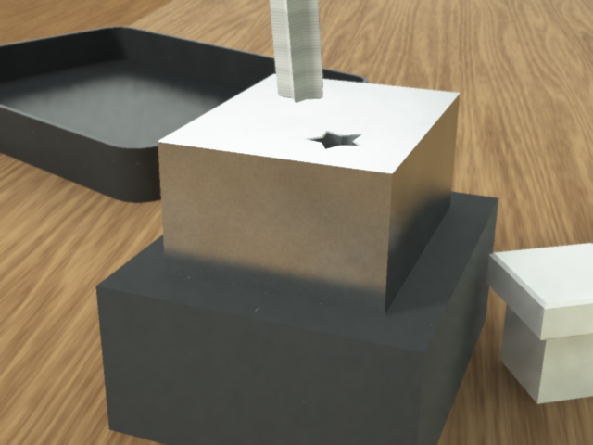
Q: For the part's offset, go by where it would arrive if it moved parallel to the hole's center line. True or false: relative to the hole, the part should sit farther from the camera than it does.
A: True
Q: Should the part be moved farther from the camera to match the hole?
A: Yes
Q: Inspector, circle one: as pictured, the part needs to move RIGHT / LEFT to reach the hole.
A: Right
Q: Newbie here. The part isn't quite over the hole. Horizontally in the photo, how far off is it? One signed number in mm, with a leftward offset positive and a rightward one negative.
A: +8.1 mm
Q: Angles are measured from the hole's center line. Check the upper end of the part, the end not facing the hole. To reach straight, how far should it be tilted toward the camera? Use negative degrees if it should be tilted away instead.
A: -4.3°
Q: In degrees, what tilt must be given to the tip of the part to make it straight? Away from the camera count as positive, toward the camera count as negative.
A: -4.3°
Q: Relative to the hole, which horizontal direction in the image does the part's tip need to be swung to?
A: Left
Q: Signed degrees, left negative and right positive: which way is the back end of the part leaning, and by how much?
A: -4.6°
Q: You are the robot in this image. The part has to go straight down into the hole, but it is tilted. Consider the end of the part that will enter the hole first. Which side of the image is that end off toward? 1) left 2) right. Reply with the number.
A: 2
